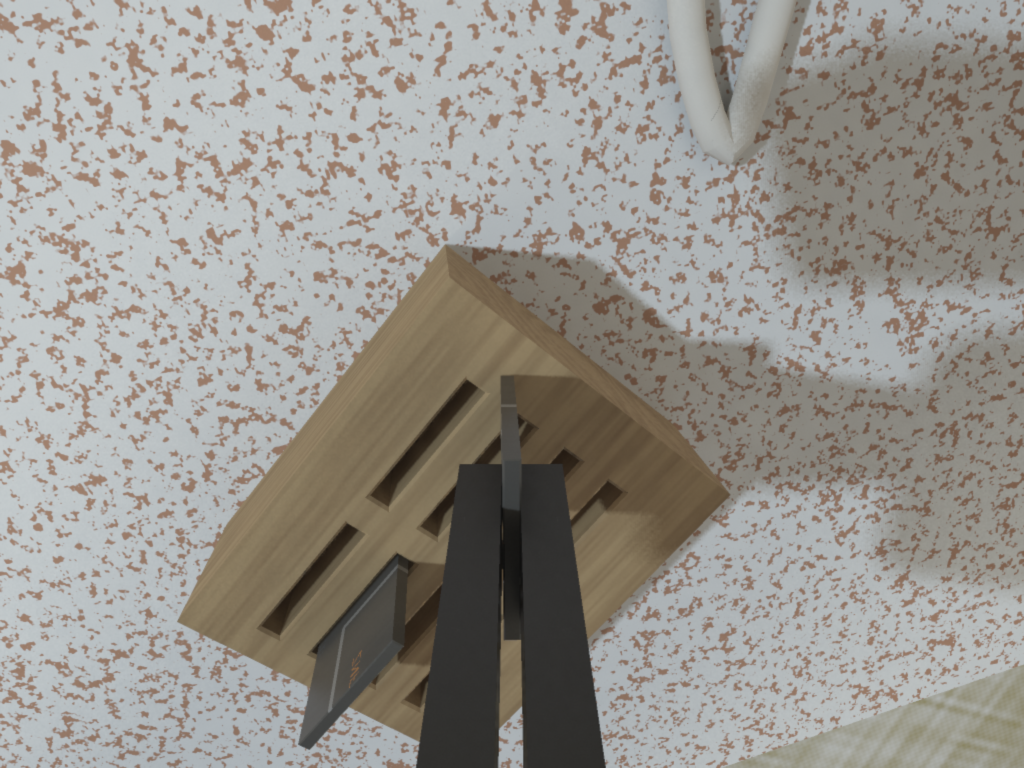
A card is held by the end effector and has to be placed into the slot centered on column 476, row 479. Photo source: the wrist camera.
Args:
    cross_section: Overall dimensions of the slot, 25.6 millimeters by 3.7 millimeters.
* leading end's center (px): (507,446)
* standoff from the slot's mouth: 0.9 mm
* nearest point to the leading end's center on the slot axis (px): (476,482)
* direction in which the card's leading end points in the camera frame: [-0.02, -0.30, 0.95]
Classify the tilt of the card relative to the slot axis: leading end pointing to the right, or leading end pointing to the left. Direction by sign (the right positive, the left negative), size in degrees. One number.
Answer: 5
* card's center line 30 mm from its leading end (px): (511,545)
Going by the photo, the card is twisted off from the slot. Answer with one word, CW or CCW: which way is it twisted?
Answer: CCW
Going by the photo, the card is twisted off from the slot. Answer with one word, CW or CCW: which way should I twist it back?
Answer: CW
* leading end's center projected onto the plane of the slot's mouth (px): (506,443)
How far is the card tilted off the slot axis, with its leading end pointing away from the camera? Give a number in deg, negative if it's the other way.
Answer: 4
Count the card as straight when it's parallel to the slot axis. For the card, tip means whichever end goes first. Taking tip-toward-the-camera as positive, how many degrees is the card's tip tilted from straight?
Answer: -4 degrees
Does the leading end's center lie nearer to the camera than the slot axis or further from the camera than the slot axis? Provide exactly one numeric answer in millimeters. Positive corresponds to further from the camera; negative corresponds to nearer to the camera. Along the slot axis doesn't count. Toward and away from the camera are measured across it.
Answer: -5.5
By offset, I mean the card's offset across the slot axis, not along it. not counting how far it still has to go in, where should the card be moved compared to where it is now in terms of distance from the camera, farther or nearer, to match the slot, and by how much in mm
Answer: farther, 5.5 mm
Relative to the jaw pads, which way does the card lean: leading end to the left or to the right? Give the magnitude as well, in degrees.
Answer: left, 1°
